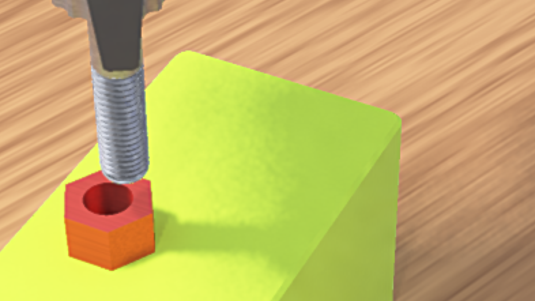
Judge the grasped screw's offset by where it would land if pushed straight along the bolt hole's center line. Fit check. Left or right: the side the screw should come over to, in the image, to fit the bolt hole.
Left
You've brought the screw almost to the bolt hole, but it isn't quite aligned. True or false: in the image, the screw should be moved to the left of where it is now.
True
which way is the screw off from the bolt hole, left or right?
right
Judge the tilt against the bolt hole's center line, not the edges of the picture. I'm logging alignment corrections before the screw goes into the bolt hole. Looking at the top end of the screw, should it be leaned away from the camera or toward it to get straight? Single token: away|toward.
away
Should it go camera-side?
No.
